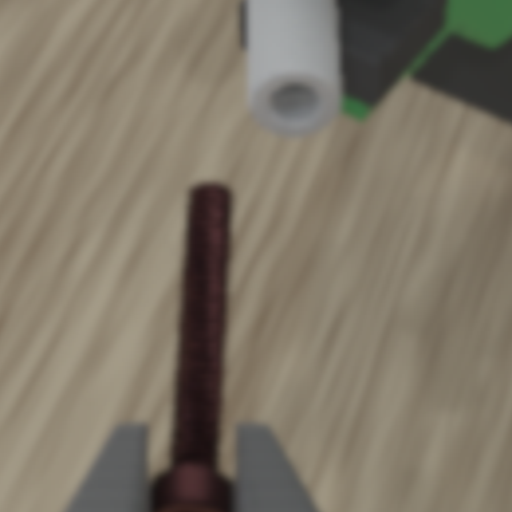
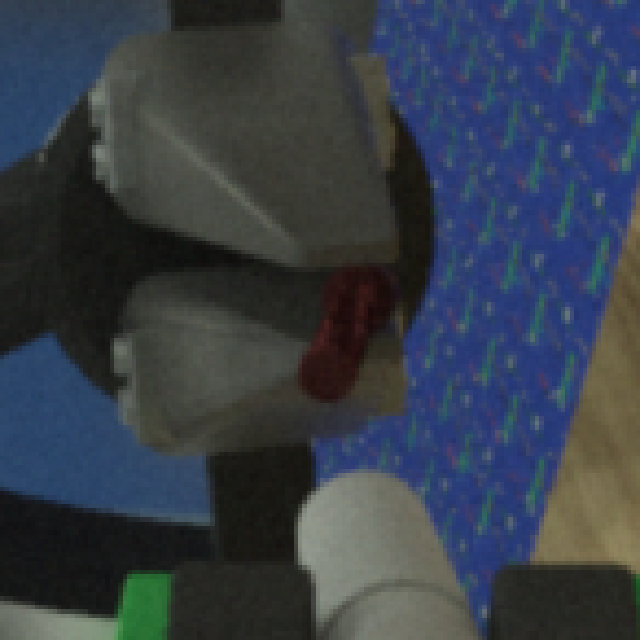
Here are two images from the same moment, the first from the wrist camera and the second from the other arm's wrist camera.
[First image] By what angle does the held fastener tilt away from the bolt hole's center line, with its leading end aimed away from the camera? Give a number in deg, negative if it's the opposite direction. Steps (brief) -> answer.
Leading end at (210, 193)
30 mm back along its center line: (194, 459)
If it were straight, that would be at (205, 428)
The difference has a component of 35.3 px farther from the camera
At about 6.7 px/mm, that's 35.3 / 6.7 = 5.3 mm
Its rear end leans asin(5.3 / 30) = 10° that way, so its leading end points closer to the camera
=> -10

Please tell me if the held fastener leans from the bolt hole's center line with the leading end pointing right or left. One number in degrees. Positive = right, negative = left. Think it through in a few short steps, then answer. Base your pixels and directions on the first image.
Leading end at (210, 193)
30 mm back along its center line: (194, 459)
If it were straight, that would be at (205, 428)
The difference has a component of 12.9 px left
At about 11.07 px/mm, that's 12.9 / 11.07 = 1.2 mm
Its rear end leans asin(1.2 / 30) = 2° that way, so its leading end points right
=> 2

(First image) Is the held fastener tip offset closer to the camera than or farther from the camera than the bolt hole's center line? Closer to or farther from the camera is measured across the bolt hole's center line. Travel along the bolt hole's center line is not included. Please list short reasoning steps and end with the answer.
The first image: leading end at (210, 193), bolt hole at (295, 105)
The second image: leading end at (326, 376), bolt hole at (363, 533)
Let g be the gap along the axis, d the offset away from the first image's camera, and s the offset to the right in the first image
s ≈ -8.9 mm
In the first image it looks 8.5 mm out along the axis: 0.65 g + 0.76 d + 0.03 s = 8.5
In the second image it looks 0.7 mm across the axis (right is positive): 0.97 d - 0.25 s = 0.7
Solving: g = 15.3 mm, d = -1.6 mm
=> Closer

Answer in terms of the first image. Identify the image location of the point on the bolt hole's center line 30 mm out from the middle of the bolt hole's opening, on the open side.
(301, 312)

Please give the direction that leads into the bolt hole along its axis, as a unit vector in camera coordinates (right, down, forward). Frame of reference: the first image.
[0.02, -0.76, 0.65]

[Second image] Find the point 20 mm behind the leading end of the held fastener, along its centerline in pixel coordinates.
(348, 325)

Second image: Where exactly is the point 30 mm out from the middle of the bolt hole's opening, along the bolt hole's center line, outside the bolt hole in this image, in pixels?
(334, 435)

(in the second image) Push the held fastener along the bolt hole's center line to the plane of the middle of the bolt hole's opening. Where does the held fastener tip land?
(340, 419)

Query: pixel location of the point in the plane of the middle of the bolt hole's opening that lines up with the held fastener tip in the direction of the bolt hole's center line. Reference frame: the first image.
(212, 95)

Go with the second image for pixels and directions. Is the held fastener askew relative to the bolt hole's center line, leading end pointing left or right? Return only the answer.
Left
